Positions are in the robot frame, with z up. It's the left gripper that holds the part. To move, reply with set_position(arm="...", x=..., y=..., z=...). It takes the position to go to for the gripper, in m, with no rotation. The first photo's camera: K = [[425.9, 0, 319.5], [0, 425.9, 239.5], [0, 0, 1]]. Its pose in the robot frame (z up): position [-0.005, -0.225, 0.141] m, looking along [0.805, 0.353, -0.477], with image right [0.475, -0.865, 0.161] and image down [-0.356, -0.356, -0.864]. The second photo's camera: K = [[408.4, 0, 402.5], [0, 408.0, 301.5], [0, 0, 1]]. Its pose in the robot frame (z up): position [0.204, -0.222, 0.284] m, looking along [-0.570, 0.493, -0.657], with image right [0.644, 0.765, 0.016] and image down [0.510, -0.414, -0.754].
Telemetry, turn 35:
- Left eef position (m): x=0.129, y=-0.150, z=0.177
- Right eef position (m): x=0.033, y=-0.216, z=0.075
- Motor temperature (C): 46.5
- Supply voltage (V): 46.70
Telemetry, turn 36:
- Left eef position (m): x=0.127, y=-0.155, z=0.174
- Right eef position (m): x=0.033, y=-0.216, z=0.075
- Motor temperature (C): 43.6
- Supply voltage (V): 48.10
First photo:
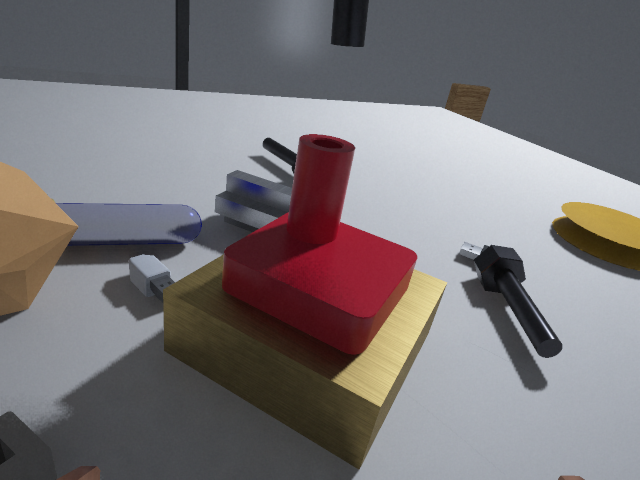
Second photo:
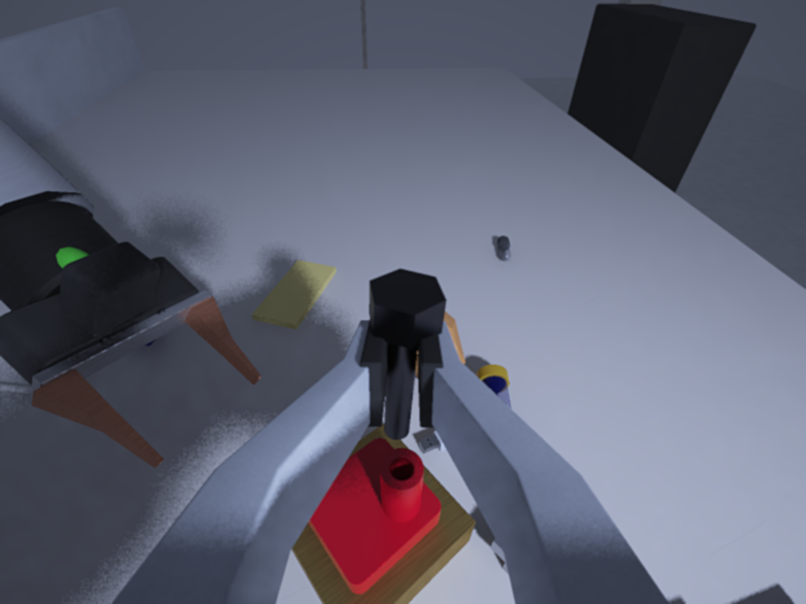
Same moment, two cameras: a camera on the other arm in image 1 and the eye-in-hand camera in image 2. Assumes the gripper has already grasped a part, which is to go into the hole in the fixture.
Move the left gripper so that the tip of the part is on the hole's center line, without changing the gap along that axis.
set_position(arm="left", x=0.129, y=-0.153, z=0.174)
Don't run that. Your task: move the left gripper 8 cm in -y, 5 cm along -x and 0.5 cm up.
set_position(arm="left", x=0.077, y=-0.235, z=0.179)
